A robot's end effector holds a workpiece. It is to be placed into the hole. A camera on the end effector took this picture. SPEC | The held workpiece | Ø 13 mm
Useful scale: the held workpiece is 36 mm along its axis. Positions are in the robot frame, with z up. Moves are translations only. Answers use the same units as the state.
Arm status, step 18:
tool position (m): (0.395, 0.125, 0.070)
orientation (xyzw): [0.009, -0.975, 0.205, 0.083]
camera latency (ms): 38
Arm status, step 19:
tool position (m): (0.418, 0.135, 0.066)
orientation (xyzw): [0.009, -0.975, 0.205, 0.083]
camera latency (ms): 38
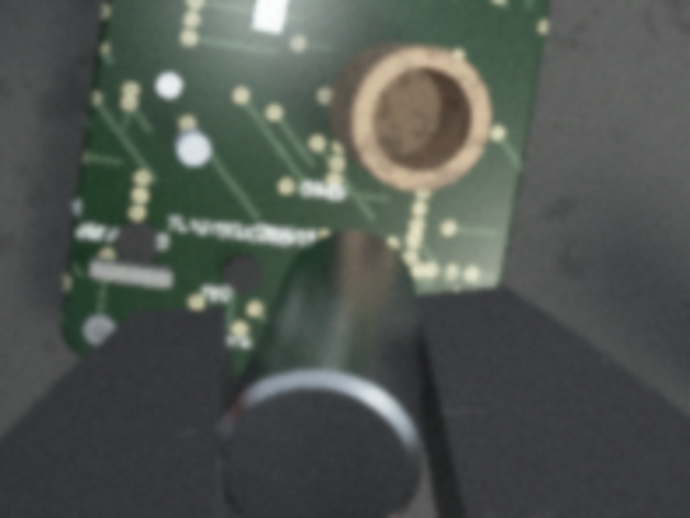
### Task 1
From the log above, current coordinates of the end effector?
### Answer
(0.418, 0.135, 0.066)

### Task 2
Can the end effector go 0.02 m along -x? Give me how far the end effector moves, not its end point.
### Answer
(-0.020, 0.000, 0.000)

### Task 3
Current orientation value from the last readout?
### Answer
[0.009, -0.975, 0.205, 0.083]

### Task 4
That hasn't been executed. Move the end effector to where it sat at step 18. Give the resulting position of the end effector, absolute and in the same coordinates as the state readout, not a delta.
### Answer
(0.395, 0.125, 0.070)
